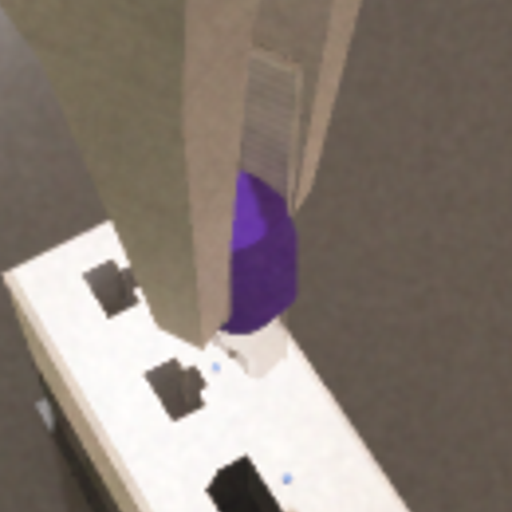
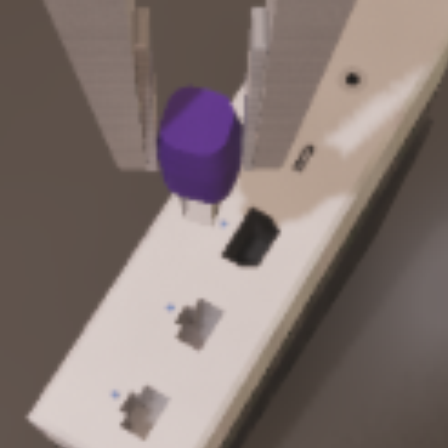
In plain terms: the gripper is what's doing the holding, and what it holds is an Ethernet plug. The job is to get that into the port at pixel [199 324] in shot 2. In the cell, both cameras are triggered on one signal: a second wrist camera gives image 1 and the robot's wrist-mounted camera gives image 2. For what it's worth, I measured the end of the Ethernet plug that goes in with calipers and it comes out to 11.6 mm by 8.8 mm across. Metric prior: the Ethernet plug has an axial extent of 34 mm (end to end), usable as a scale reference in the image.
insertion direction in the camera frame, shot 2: [0.03, 0.19, 0.98]
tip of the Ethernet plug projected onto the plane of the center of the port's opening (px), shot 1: [249, 439]
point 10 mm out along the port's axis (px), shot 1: [170, 363]
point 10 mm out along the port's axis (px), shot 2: [198, 311]
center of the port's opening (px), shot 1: [174, 389]
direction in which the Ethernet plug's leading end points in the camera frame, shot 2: [0.06, 0.14, 0.99]
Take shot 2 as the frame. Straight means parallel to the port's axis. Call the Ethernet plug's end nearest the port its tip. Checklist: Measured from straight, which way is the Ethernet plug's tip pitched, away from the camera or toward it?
The tip is pitched 3° away from the camera.
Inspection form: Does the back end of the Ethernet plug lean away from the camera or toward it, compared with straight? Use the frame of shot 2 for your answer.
The back end leans 3° toward the camera.
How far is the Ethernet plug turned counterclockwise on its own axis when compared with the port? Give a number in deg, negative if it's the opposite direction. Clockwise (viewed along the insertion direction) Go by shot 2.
13
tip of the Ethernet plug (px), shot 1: [246, 347]
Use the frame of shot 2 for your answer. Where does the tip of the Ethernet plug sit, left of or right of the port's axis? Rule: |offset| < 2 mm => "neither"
right
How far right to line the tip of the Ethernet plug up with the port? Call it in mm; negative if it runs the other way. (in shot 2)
-3
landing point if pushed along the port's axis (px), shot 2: [209, 259]
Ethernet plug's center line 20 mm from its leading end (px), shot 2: [201, 156]
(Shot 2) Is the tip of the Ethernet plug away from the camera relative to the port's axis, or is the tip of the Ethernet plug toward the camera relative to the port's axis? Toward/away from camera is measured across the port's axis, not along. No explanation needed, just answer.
away
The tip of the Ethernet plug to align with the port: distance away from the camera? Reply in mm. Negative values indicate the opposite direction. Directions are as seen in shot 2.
-17
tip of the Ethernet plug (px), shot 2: [206, 199]
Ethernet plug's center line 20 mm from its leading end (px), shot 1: [239, 270]
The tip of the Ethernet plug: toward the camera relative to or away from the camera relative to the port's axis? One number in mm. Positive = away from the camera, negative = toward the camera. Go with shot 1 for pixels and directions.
-12
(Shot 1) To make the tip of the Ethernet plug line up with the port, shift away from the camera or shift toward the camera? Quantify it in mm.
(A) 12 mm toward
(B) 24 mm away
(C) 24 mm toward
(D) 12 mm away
D
